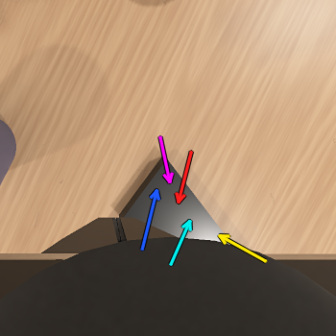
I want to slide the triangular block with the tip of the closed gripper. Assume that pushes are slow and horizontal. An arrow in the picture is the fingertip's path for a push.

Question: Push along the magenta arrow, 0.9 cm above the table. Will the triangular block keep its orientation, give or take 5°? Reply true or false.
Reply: true
